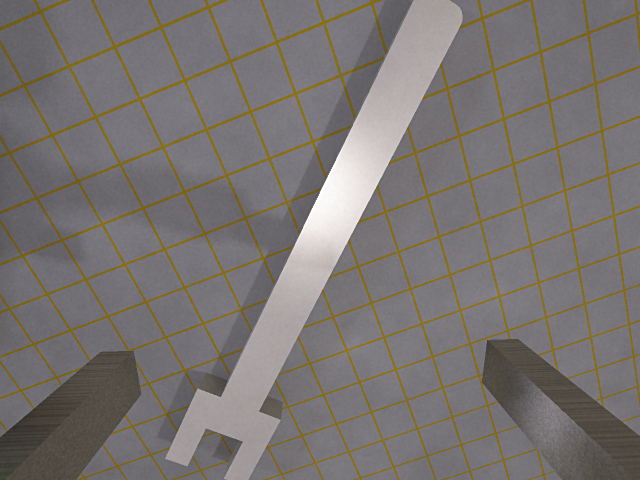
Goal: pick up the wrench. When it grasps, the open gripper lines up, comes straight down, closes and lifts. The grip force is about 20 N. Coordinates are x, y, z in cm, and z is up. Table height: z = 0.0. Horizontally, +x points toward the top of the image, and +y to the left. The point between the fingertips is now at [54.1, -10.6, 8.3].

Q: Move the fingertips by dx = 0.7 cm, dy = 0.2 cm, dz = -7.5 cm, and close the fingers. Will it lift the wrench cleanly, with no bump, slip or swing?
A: No.

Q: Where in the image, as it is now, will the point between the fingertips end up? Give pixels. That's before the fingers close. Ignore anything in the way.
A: [309, 268]

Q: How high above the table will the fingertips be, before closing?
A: 0.8 cm
